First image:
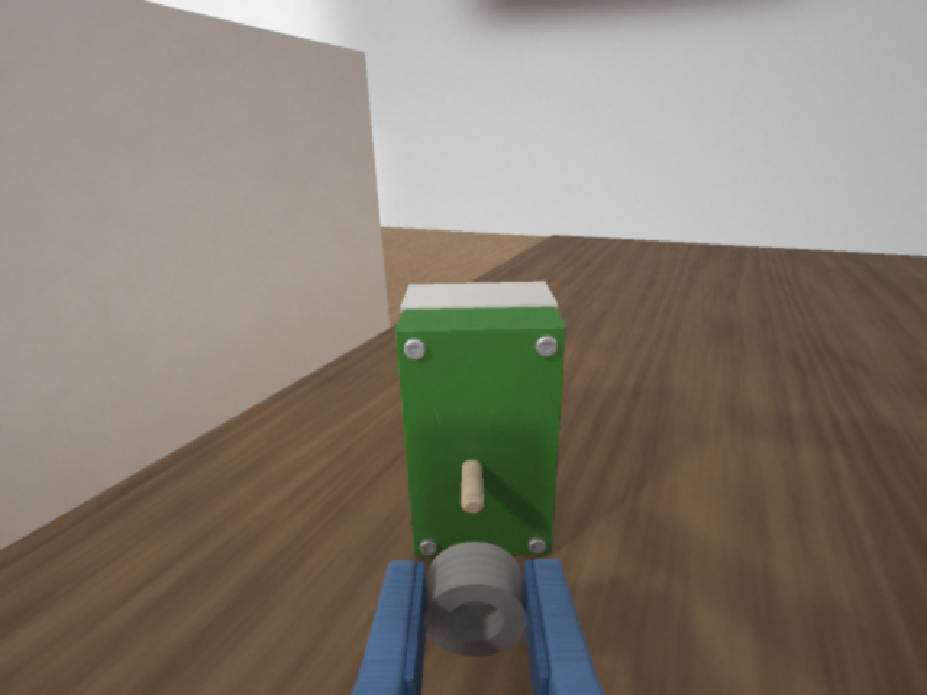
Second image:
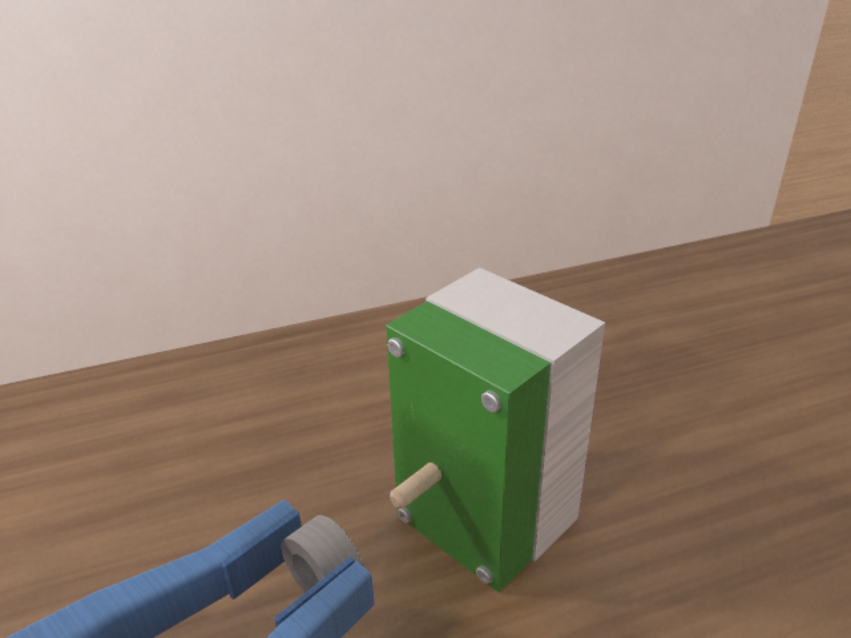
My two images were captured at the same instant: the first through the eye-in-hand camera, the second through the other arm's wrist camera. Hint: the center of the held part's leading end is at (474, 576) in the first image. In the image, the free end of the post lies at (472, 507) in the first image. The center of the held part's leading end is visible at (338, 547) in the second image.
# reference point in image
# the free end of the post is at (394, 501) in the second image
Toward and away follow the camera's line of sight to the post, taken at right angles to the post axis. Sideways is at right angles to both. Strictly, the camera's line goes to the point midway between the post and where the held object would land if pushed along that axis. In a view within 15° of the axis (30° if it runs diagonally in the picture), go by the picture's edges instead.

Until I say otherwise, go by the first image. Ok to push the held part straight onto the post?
Yes. It's lined up and straight, so guide it straight on.
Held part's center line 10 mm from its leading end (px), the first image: (475, 613)
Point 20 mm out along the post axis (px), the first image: (473, 563)
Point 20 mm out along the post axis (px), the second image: (346, 539)
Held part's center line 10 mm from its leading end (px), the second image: (311, 568)
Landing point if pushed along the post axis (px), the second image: (395, 503)
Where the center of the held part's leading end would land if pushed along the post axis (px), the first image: (473, 509)
